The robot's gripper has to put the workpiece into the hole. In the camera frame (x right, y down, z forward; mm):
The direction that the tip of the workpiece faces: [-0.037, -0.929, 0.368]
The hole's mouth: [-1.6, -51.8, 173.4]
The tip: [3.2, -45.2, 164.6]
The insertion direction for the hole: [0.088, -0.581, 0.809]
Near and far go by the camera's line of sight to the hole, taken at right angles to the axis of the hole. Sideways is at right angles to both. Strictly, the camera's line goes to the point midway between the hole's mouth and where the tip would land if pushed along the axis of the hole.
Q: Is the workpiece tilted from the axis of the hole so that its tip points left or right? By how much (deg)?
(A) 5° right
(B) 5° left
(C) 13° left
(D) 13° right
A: C
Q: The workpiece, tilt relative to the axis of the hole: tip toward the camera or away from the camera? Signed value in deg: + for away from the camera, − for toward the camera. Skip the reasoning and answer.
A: -31
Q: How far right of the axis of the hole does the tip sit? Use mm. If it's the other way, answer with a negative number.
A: 5.7
